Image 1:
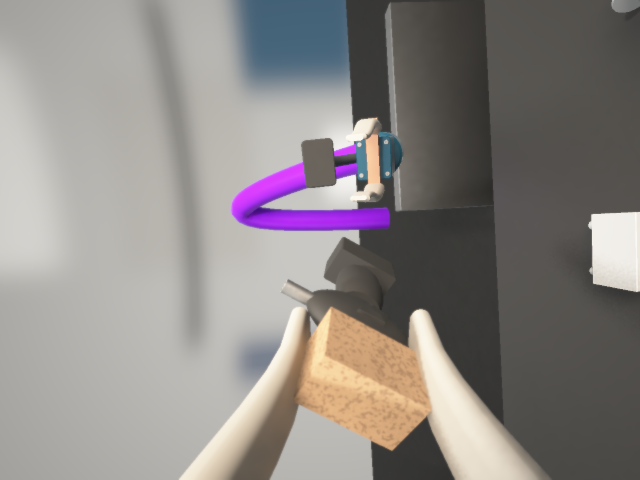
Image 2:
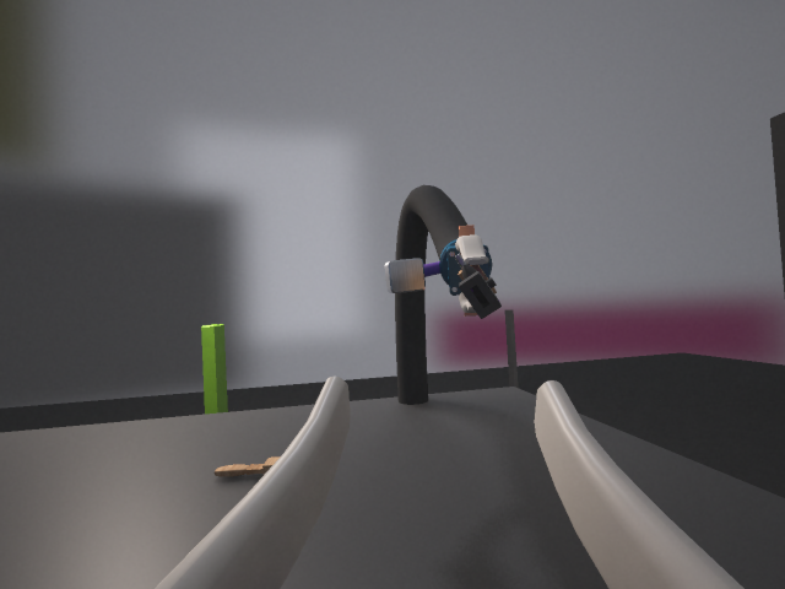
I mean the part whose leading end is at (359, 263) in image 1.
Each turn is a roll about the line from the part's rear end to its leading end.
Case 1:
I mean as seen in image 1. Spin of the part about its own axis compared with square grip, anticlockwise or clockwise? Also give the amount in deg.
clockwise, 31 degrees

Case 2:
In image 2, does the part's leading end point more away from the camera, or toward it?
toward

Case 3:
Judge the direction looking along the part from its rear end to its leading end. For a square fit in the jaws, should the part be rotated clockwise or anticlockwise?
anticlockwise

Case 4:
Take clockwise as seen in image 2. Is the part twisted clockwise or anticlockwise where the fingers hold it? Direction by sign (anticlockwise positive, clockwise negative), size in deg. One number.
31
